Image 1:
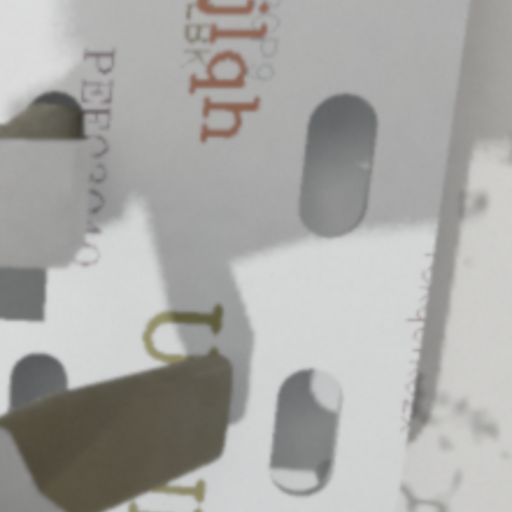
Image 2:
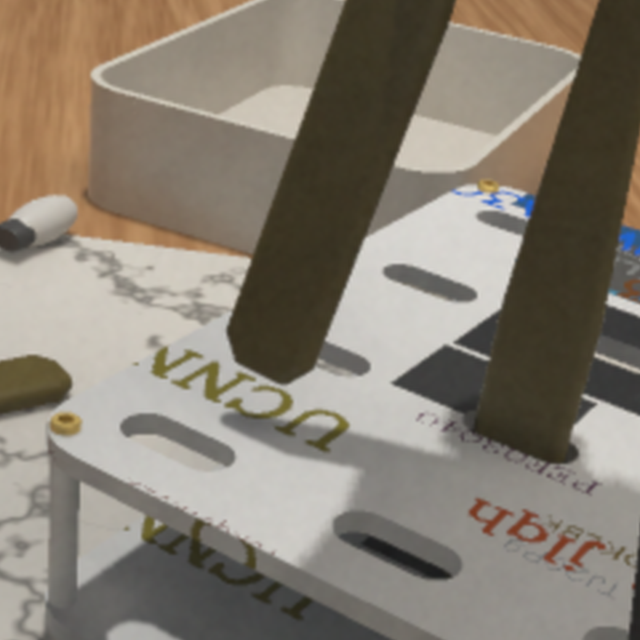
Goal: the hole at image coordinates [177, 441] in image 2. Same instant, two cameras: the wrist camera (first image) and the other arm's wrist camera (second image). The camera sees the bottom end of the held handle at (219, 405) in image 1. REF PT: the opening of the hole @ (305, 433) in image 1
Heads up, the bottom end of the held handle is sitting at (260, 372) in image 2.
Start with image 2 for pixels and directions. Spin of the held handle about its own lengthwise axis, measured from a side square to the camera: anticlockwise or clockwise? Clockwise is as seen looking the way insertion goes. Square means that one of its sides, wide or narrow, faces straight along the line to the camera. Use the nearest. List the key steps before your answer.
Across its leading end, its midline runs from (235, 360) to (285, 385)
Square to the camera, that would run from (231, 361) to (289, 383)
So it's rolled about 27° clockwise
=> clockwise

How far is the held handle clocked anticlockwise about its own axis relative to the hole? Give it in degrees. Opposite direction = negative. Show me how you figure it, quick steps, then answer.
Across its leading end, its midline runs from (235, 360) to (285, 385)
Matched to the hole, that would run from (235, 360) to (285, 385)
So it's rolled about 0°
=> 0

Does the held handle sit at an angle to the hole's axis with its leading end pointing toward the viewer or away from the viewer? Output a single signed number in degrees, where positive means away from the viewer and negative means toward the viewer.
-16

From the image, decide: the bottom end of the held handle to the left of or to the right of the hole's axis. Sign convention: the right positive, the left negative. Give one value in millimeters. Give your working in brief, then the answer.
Leading end at (260, 372), hole at (177, 441)
Gap along the axis ≈ 9.2 mm
Pushed straight in, it lands at (254, 422)
Its miss has a component of 75.1 px to the right
Scale that way ≈ 6.18 px/mm
Offset = 75.1 / 6.18 = 12.2 mm
=> 12.2

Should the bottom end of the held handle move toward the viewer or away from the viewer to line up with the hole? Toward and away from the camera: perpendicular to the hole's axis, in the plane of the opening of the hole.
toward

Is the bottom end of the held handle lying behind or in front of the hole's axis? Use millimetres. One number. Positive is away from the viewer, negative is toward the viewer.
8.4

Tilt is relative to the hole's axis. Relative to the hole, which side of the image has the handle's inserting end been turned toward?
Left

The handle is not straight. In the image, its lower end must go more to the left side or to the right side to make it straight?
right
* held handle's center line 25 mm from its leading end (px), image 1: (157, 427)
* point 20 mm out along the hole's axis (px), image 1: (319, 467)
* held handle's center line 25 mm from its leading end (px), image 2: (317, 222)
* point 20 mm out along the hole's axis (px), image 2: (186, 328)
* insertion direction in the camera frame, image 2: [-0.10, 0.80, 0.60]
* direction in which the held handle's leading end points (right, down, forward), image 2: [-0.34, 0.88, 0.34]
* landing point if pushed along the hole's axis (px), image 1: (217, 392)
